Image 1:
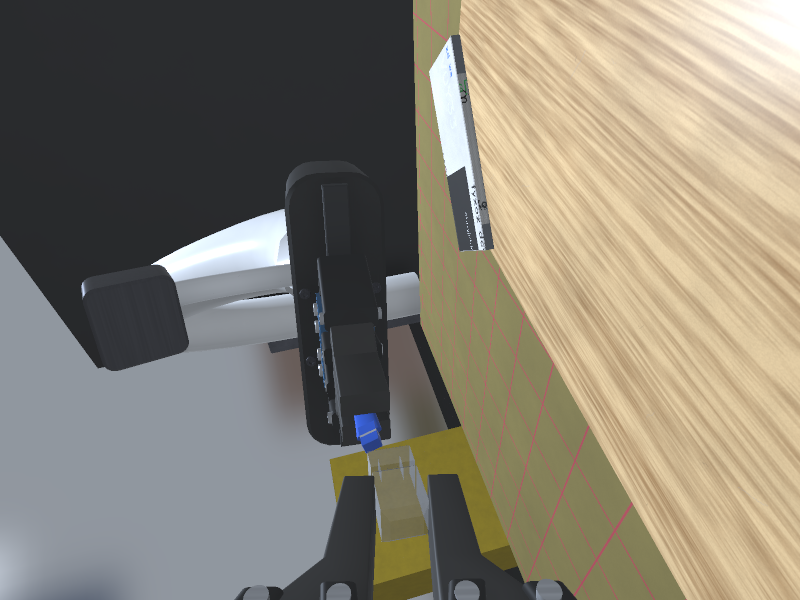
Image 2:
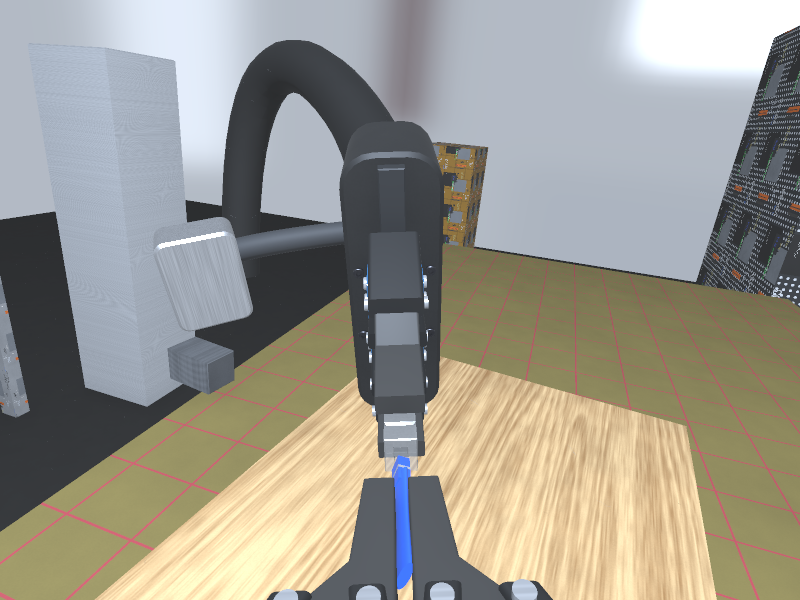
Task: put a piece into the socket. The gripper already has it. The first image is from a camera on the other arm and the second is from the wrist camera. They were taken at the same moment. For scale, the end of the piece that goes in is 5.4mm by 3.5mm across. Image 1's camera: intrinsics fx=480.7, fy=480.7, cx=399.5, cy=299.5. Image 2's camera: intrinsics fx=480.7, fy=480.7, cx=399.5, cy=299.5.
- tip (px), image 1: (372, 446)
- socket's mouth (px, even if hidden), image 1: (388, 461)
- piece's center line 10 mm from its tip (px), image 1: (367, 426)
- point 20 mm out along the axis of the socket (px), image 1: (377, 420)
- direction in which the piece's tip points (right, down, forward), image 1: [0.21, 0.36, -0.91]
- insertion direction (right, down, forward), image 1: [0.21, 0.36, -0.91]
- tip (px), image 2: (400, 463)
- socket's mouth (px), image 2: (401, 455)
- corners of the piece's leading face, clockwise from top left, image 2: (397, 454), (409, 457), (403, 472), (391, 469)
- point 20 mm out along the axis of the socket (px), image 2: (403, 506)
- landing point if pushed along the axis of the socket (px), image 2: (399, 446)
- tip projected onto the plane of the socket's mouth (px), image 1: (376, 463)
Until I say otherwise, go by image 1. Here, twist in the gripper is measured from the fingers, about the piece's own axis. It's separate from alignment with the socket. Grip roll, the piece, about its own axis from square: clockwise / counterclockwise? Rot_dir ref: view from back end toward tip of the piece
clockwise
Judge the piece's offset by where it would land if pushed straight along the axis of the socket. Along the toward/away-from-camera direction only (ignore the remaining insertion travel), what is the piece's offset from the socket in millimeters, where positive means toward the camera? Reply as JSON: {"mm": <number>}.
{"mm": 0.8}
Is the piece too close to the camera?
Yes.
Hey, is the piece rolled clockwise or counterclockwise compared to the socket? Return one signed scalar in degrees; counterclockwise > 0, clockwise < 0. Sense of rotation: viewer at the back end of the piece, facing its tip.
-21
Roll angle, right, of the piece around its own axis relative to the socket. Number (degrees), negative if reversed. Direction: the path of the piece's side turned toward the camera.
-21
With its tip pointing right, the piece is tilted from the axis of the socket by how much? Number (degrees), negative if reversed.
0
